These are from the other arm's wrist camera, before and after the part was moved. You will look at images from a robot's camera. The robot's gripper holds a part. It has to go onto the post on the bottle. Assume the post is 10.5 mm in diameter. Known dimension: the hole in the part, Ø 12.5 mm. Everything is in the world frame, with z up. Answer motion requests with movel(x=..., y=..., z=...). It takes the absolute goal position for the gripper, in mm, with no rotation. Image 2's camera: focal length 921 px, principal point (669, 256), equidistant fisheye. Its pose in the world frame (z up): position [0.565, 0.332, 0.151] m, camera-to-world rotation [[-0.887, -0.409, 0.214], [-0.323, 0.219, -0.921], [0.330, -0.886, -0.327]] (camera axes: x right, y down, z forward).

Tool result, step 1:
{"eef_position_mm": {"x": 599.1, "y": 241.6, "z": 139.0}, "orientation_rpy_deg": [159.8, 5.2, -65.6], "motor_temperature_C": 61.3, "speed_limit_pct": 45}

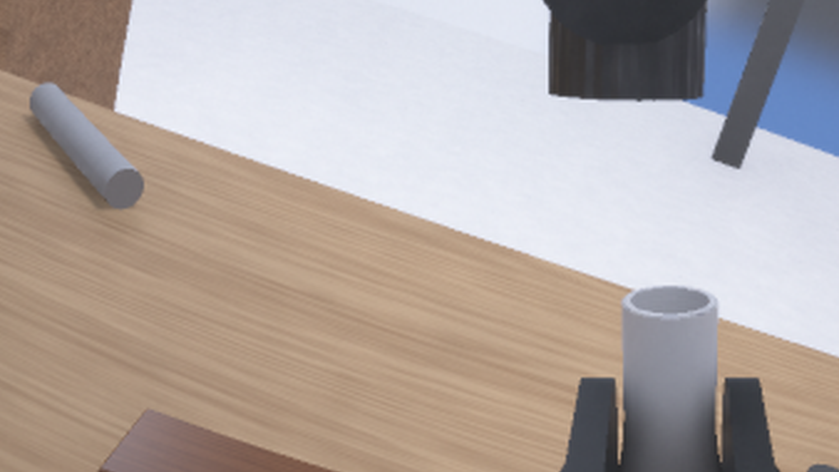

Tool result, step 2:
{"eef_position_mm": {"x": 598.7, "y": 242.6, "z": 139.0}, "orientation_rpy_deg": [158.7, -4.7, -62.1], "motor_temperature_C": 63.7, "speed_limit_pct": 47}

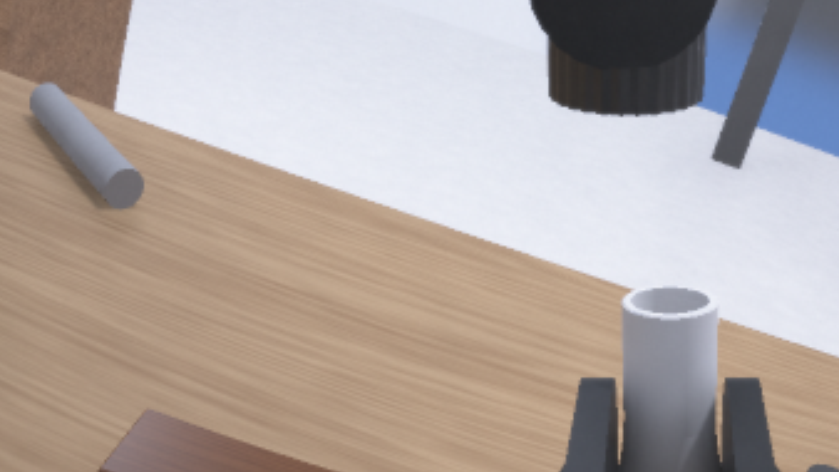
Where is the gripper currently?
{"x": 598.7, "y": 242.6, "z": 139.0}
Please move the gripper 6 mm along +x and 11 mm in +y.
movel(x=604.7, y=253.6, z=139.0)
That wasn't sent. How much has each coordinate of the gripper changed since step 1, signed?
{"x": -0.4, "y": 1.0, "z": 0.0}
